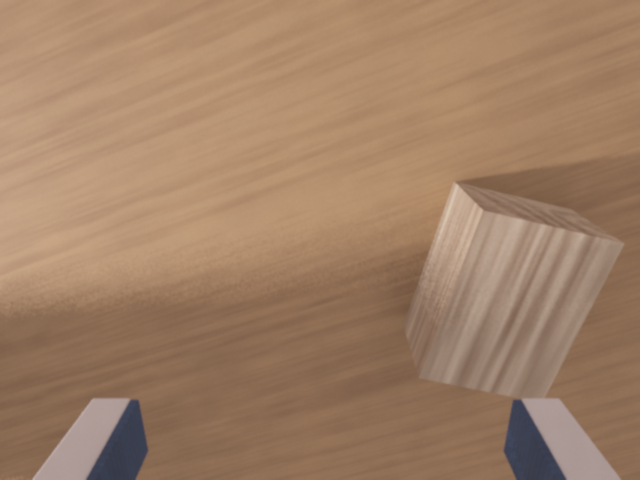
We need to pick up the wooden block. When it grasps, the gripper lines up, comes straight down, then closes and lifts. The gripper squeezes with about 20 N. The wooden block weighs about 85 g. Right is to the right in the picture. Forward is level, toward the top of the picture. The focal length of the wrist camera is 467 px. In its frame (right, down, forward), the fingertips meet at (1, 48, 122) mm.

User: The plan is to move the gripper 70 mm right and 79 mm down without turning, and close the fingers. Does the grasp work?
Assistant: Yes.

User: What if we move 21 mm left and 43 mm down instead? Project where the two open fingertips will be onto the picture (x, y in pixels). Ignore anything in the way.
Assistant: (129, 333) and (402, 332)

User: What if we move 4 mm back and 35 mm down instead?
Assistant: (183, 358) and (467, 357)

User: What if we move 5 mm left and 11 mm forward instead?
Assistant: (119, 391) and (494, 391)

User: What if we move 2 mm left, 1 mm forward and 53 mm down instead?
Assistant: (190, 315) and (448, 314)

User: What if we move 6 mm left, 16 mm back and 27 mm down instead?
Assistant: (161, 401) and (450, 401)

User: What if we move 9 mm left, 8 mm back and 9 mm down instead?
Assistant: (127, 422) and (459, 422)

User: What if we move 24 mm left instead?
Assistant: (53, 424) and (415, 424)
